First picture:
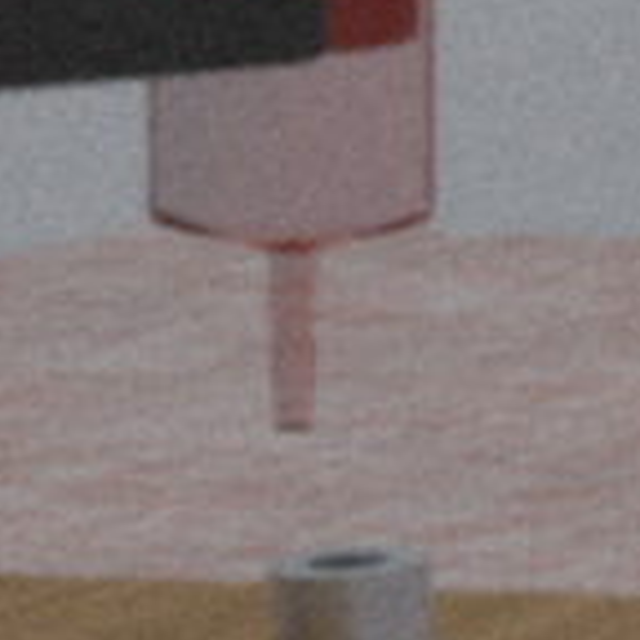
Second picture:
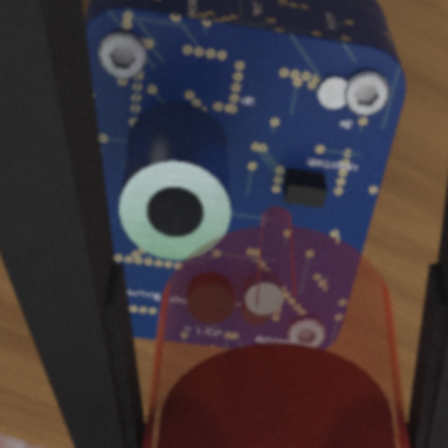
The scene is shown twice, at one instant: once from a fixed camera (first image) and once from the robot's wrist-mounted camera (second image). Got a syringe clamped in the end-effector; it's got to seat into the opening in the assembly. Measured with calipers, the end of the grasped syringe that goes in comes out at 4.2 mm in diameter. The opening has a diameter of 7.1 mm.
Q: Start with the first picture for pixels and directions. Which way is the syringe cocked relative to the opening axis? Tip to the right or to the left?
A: left
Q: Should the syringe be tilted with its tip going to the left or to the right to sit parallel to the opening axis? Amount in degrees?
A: right, 3.7°
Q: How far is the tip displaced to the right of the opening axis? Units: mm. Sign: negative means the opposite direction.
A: -3.7
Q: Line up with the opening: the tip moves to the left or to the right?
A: right
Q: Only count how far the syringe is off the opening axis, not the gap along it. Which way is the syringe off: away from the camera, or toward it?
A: away
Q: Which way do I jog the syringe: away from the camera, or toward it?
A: toward
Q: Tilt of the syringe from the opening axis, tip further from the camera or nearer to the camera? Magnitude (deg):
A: further, 3.1°
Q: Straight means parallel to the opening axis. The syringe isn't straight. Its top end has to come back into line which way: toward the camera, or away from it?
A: away
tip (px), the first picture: (293, 428)
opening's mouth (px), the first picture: (347, 561)
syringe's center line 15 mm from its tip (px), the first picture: (292, 250)
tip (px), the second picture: (276, 218)
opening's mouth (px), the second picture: (175, 212)
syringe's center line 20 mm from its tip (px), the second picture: (276, 334)
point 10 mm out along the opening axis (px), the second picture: (173, 257)
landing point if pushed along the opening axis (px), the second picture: (272, 177)
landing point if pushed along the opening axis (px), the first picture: (301, 539)
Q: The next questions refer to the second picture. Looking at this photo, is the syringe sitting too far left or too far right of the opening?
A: It's sitting too far right.
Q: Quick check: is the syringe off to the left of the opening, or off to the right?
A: It's off to the right.
